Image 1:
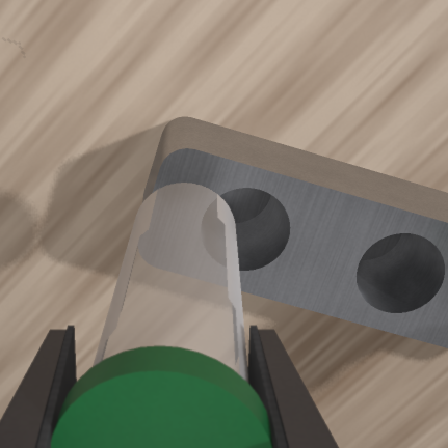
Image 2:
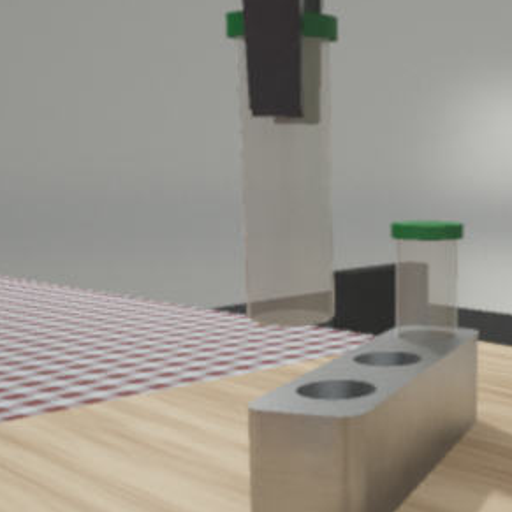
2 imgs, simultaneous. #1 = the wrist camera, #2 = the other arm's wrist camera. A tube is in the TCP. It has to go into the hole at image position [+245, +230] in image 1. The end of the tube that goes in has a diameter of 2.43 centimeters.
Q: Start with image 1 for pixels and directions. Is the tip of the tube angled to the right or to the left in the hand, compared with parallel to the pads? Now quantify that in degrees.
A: Right, 4°
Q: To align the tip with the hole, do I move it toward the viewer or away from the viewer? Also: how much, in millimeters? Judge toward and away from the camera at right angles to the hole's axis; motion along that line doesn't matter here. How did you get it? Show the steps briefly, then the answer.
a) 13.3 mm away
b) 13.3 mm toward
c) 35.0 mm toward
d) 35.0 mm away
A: Image 1: tip at (184,229), hole at (245,230)
Image 2: tip at (291,318), hole at (336,389)
Let g be the gap along the axis, d the offset away from image 1's camera, and s the offset to the right in image 1
s ≈ -15.3 mm
In image 1 it looks -3.7 mm out along the axis: 0.39 g + 0.92 d + 0.09 s = -3.7
In image 2 it looks 20.6 mm out along the axis: 0.97 g + 0.01 d + 0.25 s = 20.6
Solving: g = 25.3 mm, d = -13.3 mm
Answer: a
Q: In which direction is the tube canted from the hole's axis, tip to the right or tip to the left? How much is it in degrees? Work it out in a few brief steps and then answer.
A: Tip at (184,229)
50 mm back along its center line: (174,338)
If it were straight, that would be at (189,338)
The difference has a component of 15.3 px to the left
At about 5.81 px/mm, that's 15.3 / 5.81 = 2.6 mm
Its tail end leans asin(2.6 / 50) = 3° that way, so its tip points to the right
Answer: Right, 3°
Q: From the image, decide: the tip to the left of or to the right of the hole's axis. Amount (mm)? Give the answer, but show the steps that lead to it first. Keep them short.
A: Tip at (184,229), hole at (245,230)
Gap along the axis ≈ 25.4 mm
Pushed straight in, it lands at (183,194)
Its miss has a component of 55.6 px to the left
Scale that way ≈ 3.63 px/mm
Offset = 55.6 / 3.63 = 15.3 mm
Answer: Left, 15.3 mm
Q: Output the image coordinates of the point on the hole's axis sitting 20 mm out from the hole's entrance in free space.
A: (253,260)
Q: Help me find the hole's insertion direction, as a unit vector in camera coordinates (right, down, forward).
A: [0.01, -0.29, 0.96]
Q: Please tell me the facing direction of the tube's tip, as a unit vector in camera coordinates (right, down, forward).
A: [0.07, -0.29, 0.95]
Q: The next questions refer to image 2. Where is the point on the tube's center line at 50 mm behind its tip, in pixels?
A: (286,139)
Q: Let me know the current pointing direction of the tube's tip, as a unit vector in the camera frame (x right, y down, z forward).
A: [-0.02, 0.98, 0.21]
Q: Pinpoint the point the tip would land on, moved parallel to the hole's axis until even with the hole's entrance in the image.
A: (293,404)
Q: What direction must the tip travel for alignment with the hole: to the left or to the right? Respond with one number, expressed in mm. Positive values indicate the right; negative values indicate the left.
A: 12.8
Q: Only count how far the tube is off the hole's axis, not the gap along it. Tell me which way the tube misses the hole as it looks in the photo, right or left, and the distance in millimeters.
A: Left, 12.8 millimeters
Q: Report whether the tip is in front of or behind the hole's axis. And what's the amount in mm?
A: In front, 15.7 mm
